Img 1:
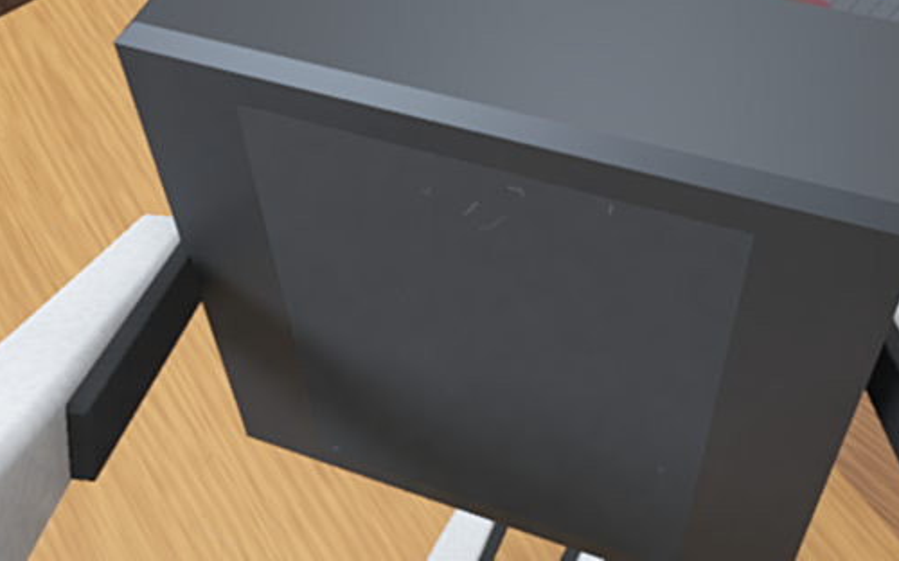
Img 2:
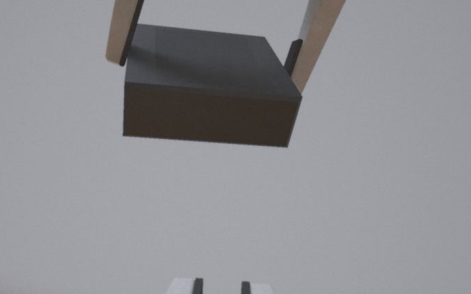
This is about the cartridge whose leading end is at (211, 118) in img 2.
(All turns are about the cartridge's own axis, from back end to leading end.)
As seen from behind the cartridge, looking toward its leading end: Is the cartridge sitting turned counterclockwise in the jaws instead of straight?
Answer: no
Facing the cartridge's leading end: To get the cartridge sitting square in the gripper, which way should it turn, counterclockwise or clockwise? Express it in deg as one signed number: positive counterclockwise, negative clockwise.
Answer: -15
